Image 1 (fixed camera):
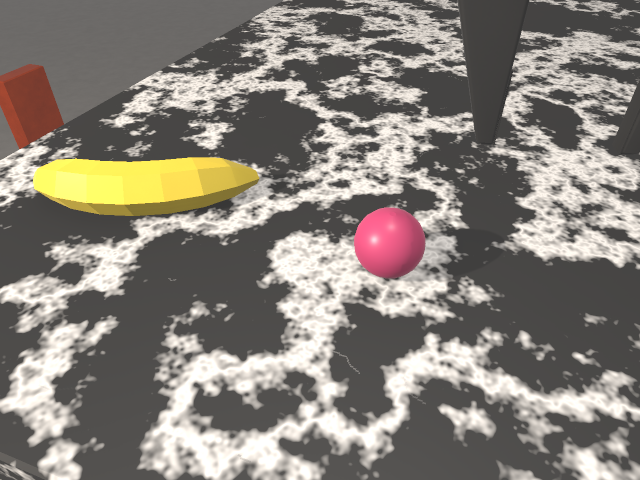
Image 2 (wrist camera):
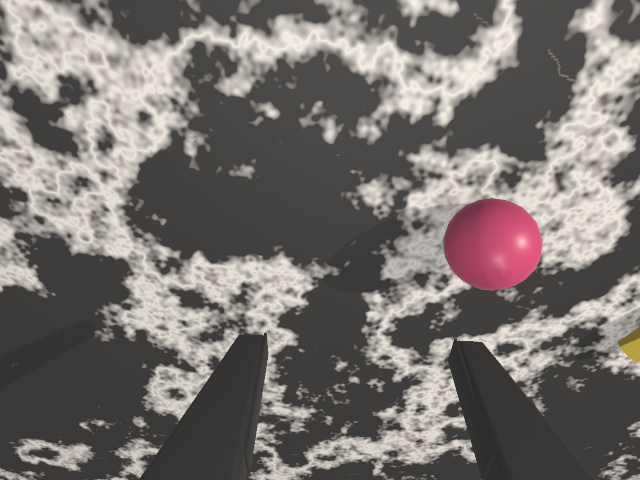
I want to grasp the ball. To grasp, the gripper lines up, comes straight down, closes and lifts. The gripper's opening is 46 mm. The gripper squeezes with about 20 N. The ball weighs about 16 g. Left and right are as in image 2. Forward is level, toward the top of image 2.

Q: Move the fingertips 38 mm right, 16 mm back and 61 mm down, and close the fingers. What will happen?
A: A finger hits the ball on the way in.

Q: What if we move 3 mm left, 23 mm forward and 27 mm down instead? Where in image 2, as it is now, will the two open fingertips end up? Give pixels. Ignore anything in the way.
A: (263, 209) and (432, 214)

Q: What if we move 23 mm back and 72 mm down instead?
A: (292, 250) and (401, 253)

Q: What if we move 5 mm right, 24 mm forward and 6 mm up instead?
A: (279, 286) and (500, 293)

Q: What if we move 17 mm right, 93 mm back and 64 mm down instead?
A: (330, 372) and (422, 375)
